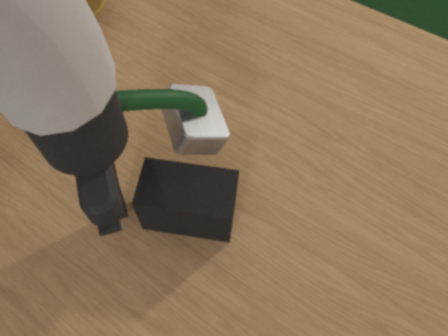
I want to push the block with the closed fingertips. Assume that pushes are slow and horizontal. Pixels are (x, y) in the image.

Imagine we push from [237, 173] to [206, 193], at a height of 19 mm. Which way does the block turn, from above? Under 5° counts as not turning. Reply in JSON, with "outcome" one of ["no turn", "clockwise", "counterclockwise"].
{"outcome": "clockwise"}
